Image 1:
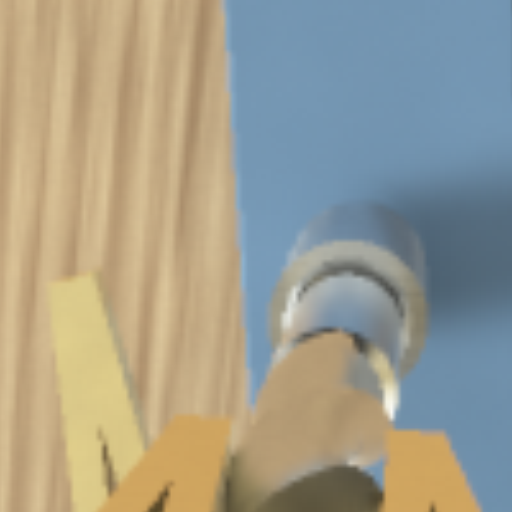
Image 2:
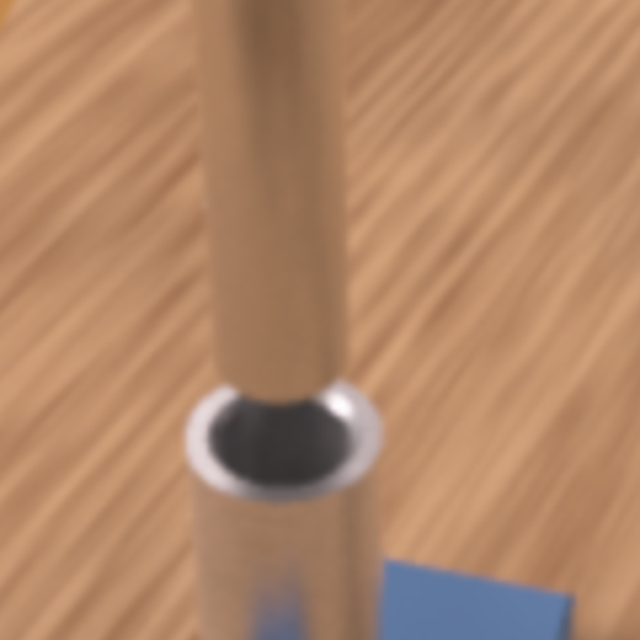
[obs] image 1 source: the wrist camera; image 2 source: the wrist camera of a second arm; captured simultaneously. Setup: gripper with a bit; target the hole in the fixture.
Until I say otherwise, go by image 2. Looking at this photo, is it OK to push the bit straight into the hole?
Yes. It's lined up and straight, so push it straight in.
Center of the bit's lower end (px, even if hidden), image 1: (346,330)
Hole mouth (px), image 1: (348,321)
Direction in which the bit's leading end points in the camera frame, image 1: [0.05, -0.30, 0.95]
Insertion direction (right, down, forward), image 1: [0.04, -0.30, 0.95]
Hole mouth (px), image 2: (284,434)
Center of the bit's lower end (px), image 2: (282,367)
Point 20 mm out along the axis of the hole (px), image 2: (276,225)
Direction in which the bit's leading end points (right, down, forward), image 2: [0.00, 0.86, 0.51]
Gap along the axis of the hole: 7 mm
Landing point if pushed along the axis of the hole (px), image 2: (285,433)
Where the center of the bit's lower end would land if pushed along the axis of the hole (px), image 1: (348,320)
